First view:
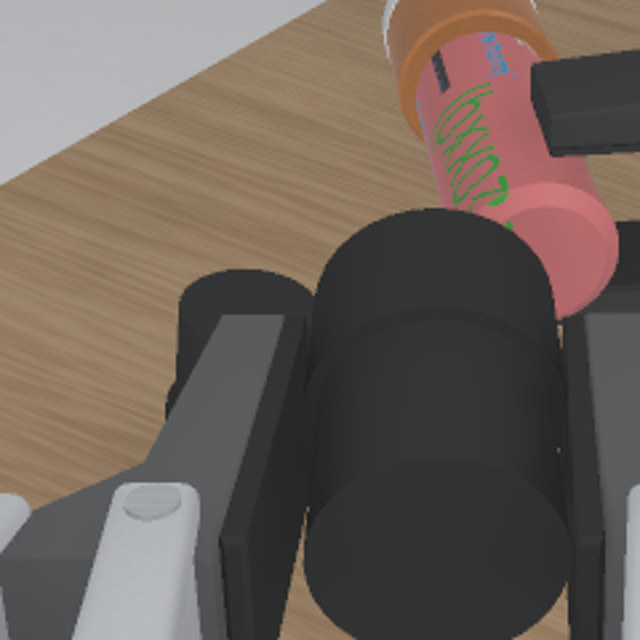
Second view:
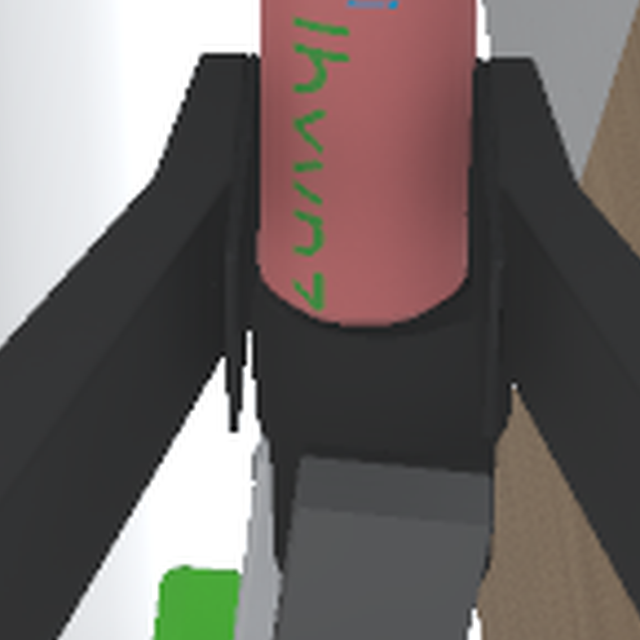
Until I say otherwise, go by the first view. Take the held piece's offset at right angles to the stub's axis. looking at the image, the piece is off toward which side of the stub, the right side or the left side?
the left side

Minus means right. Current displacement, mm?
13 mm

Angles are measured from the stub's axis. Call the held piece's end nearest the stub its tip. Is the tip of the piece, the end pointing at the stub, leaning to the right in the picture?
Yes
